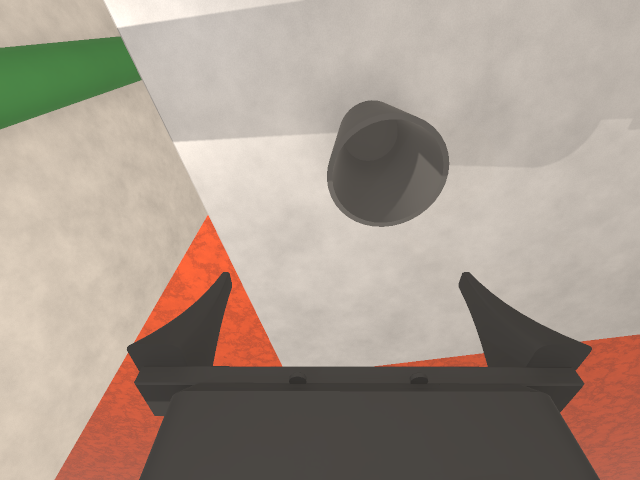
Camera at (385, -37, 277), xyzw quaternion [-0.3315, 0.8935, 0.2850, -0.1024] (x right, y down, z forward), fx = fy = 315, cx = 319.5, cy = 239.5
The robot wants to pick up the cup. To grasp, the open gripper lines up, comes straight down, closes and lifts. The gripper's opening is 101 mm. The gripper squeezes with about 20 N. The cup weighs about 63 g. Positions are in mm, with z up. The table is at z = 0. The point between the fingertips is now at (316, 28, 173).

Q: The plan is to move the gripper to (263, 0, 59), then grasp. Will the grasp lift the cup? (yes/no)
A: no
